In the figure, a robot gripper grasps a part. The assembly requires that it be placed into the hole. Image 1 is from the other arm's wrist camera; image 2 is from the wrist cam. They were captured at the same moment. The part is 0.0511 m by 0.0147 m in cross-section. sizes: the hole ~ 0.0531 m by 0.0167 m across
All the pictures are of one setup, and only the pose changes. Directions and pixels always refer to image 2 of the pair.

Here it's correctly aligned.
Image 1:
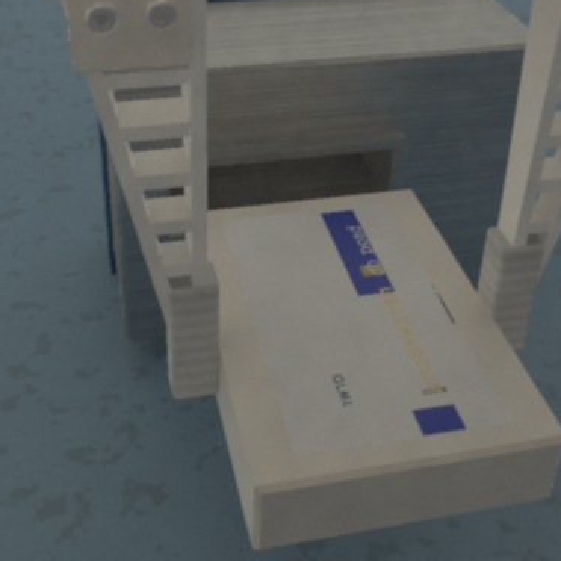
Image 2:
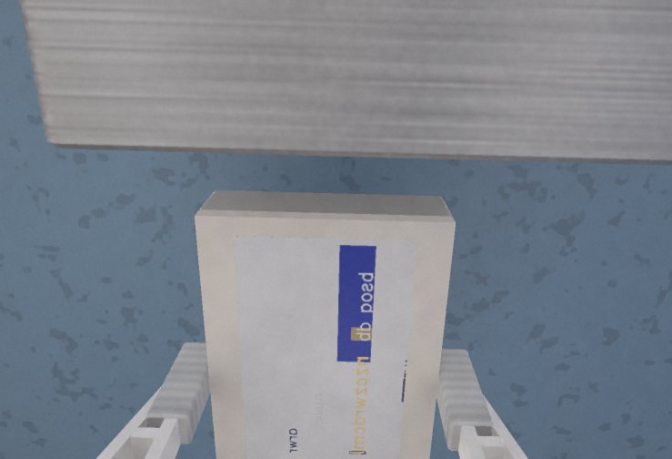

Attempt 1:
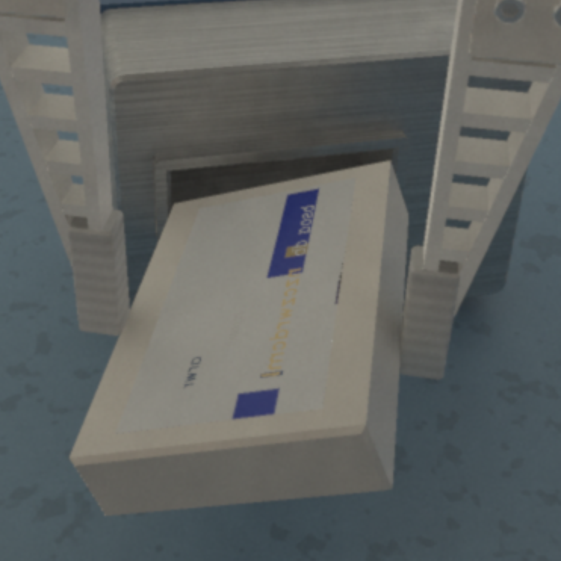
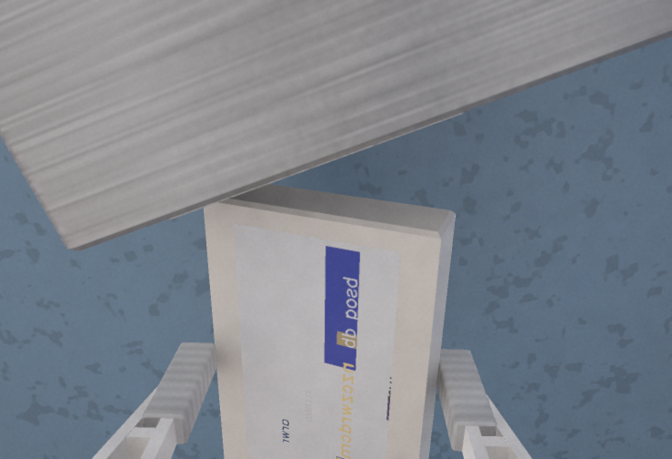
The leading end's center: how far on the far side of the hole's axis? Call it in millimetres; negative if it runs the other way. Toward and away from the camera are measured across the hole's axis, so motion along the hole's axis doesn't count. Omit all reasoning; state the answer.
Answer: -2.4
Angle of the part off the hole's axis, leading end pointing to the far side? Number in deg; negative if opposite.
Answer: -5
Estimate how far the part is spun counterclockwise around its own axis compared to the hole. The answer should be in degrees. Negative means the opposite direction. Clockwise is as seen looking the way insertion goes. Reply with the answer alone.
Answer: +21
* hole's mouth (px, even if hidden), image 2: [316, 155]
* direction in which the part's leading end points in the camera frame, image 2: [0.03, -0.93, -0.37]

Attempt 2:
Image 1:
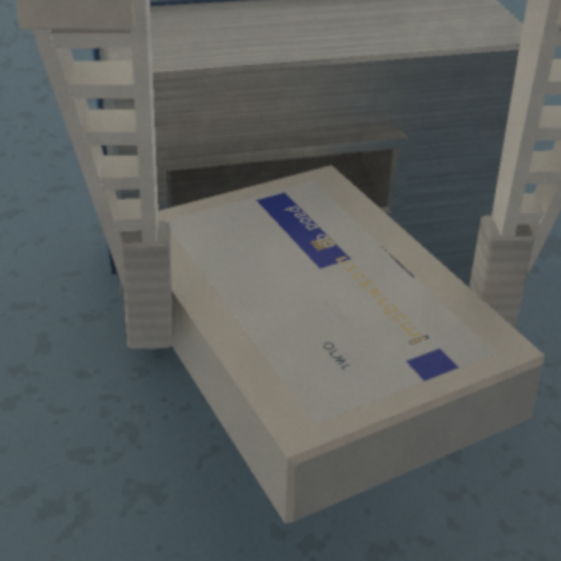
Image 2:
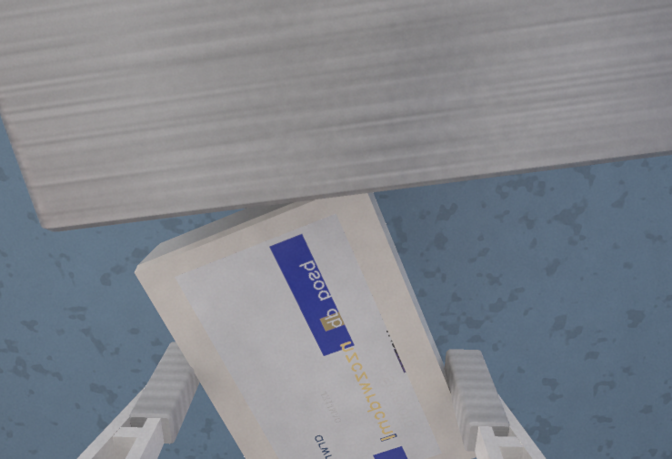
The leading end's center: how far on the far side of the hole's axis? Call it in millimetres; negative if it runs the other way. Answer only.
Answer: +2.9
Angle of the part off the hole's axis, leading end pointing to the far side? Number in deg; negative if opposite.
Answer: +4
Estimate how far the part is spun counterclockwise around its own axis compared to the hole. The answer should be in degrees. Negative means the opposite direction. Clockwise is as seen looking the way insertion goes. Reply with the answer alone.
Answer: 0
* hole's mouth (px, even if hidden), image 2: [309, 174]
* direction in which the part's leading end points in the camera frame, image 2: [-0.38, -0.87, -0.30]

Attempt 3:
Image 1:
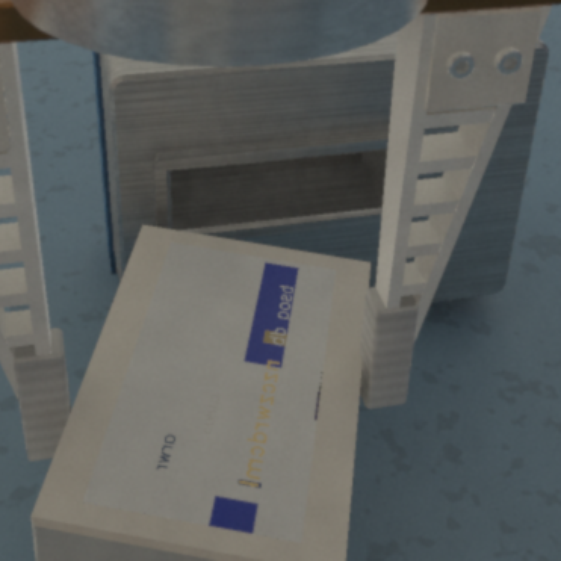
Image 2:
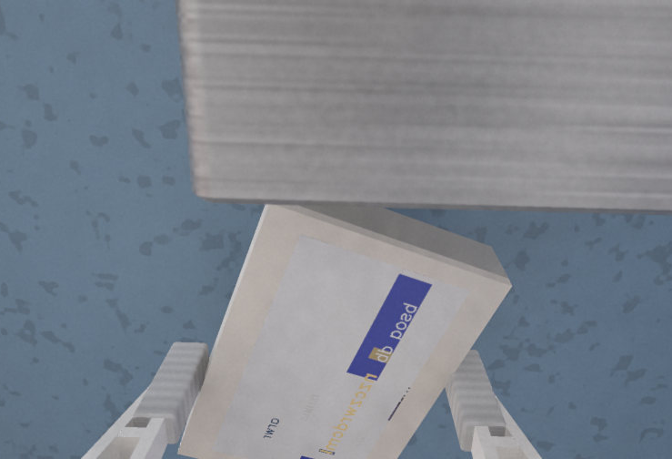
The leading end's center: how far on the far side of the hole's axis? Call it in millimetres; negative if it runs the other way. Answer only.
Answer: +7.5
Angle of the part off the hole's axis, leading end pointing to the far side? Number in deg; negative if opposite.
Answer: -2
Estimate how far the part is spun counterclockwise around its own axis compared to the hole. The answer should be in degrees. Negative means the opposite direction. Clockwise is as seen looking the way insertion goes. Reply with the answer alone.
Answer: -4
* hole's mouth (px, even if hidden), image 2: [460, 172]
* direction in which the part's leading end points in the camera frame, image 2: [0.38, -0.82, -0.43]
